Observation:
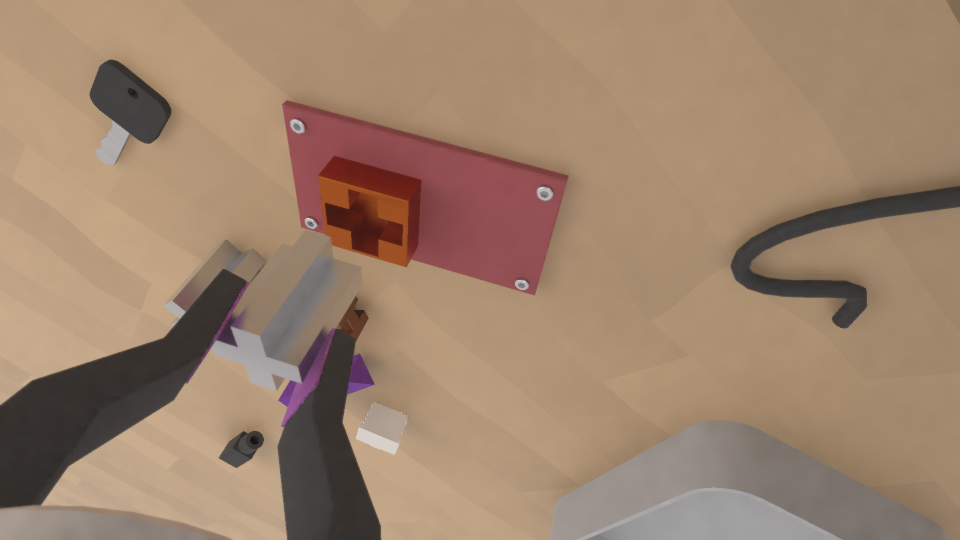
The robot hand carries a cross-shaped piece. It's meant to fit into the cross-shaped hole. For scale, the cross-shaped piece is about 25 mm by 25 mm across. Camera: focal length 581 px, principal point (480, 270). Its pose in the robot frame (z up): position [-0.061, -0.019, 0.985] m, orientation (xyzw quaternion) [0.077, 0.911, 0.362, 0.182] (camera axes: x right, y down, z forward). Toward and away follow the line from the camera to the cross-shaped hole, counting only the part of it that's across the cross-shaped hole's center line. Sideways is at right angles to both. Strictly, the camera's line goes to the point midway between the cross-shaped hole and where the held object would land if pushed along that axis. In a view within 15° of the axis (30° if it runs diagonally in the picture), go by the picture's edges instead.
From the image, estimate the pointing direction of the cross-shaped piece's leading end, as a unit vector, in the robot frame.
[-0.01, 0.01, -1.00]
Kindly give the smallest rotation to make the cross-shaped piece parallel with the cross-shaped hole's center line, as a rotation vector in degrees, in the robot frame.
[0, -1, 0]
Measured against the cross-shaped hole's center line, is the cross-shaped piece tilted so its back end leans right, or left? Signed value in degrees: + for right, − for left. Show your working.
Leading end at (322, 264)
30 mm back along its center line: (268, 341)
If it were straight, that would be at (270, 342)
The difference has a component of 1.8 px left
At about 3.94 px/mm, that's 1.8 / 3.94 = 0.5 mm
Its back end leans asin(0.5 / 30) = 1° that way, so its leading end points right
Answer: -1
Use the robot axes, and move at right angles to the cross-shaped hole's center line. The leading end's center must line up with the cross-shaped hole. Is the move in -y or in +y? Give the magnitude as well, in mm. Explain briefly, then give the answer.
Move right ≈ 3.9 mm, along [-0.66, 0.75, 0.00]
Move away from the camera ≈ 4.3 mm, along [0.75, 0.66, 0.00]
y: 3.9 × 0.75 + 4.3 × 0.66 = 5.8 mm
Answer: 5.8 mm +y
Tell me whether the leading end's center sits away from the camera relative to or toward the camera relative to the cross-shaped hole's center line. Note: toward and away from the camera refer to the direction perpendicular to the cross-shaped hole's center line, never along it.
toward
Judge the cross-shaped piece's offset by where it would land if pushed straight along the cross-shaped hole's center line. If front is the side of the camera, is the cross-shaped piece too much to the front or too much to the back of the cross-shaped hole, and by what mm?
Too much to the front, 4.3 mm.
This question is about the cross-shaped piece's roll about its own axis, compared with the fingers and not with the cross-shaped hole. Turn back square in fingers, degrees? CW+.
+31°
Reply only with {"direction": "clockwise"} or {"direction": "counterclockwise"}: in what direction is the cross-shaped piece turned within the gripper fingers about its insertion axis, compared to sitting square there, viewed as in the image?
{"direction": "counterclockwise"}
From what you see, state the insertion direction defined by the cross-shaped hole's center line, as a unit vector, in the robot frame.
[0.00, 0.00, -1.00]
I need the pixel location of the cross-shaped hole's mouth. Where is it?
(364, 224)
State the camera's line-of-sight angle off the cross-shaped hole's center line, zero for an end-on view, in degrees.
49
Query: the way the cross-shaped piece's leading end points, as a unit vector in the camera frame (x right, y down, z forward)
[0.29, -0.68, 0.67]
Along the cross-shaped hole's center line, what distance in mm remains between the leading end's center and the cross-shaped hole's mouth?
25.5 mm
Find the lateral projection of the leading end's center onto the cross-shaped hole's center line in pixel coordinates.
(329, 278)
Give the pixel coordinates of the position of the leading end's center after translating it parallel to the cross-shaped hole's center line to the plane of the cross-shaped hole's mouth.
(358, 210)
